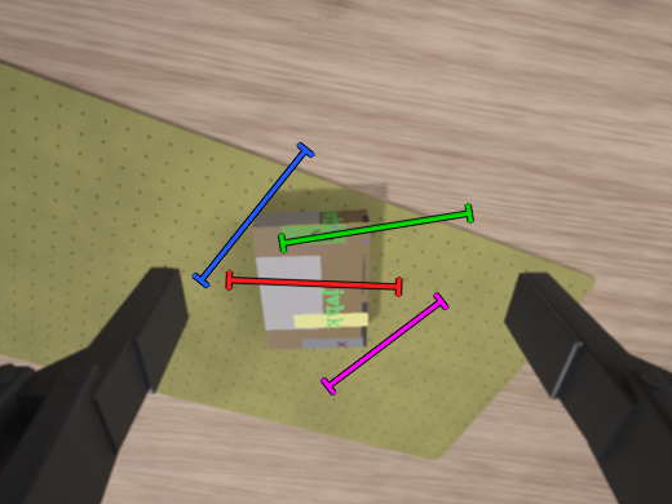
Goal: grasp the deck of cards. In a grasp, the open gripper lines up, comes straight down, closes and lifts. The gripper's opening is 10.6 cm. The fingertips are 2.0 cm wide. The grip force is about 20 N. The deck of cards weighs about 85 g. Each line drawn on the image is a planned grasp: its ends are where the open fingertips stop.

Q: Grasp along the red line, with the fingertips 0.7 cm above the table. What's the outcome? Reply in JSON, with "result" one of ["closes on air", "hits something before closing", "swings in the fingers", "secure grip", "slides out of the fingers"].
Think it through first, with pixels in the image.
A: Open fingertips: (229, 280) and (398, 286)
Way in: clear.
The fingers overlap it by 1.1 cm from their tips.
Width at the pads: 6.5 cm
Once gripped, the pads press on it about 5° from head-on.
Weight: about 85 g
Center of mass: (314, 283), 0.1 cm horizontally from the middle of where it's gripped
The pads can hold that.
Answer: {"result": "secure grip"}
